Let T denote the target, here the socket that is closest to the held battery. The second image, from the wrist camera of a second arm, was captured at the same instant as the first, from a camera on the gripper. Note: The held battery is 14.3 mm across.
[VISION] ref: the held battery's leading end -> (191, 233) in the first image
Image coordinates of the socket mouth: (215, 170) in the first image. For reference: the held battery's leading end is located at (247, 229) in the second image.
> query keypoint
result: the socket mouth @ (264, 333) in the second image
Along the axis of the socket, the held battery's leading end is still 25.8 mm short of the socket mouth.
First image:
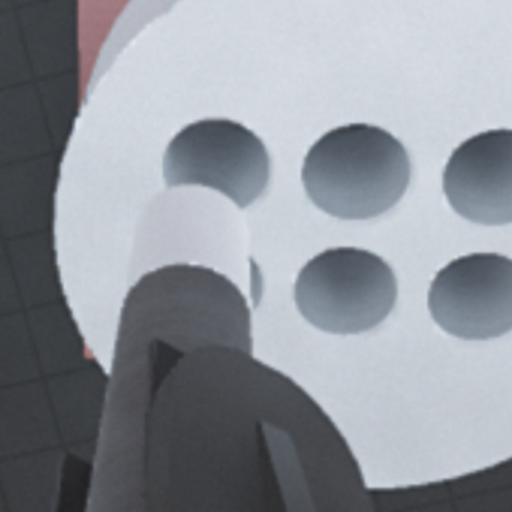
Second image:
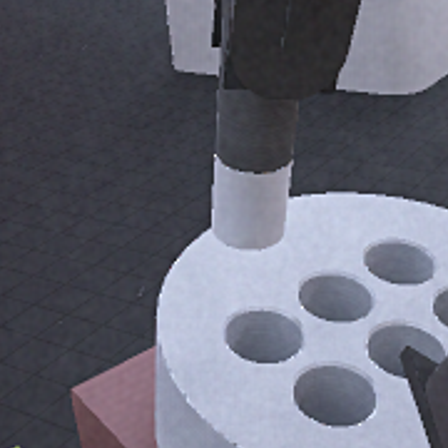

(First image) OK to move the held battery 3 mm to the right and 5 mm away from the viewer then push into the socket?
Yes. It's already straight, so go ahead.

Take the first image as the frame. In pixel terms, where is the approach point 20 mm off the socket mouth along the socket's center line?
(214, 241)

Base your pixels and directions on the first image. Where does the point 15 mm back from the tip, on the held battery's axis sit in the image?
(186, 306)

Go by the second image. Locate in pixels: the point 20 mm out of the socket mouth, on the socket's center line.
(272, 259)

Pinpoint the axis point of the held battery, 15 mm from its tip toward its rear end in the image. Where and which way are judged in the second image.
(253, 164)

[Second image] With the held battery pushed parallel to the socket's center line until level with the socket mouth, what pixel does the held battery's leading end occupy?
(239, 327)

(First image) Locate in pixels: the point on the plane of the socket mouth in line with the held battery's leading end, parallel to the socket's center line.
(196, 142)
